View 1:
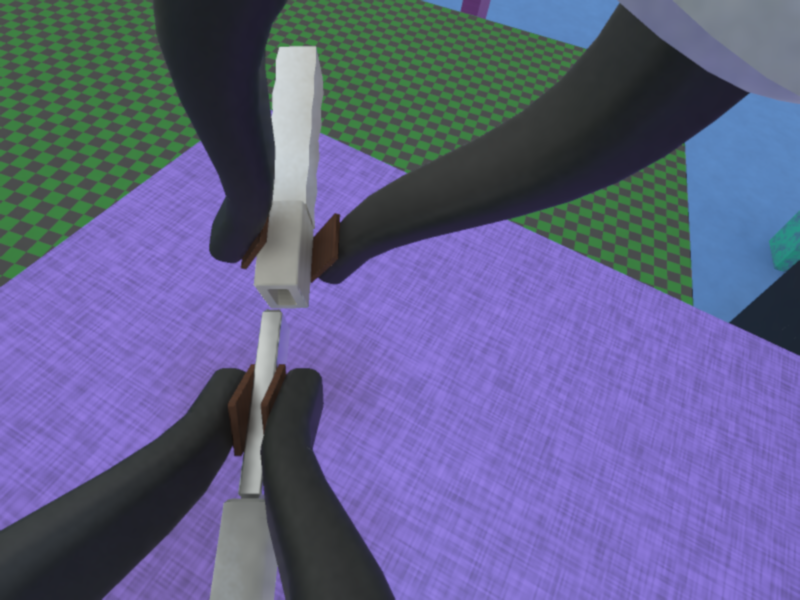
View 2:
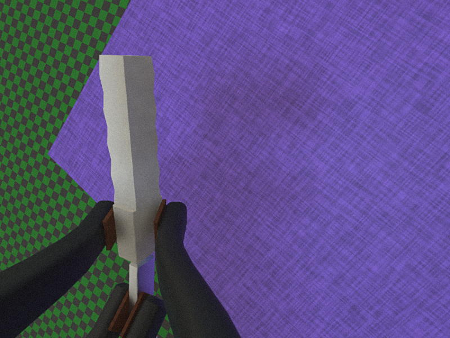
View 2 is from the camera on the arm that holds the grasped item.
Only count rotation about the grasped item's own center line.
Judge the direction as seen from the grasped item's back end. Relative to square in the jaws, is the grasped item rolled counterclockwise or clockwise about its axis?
clockwise
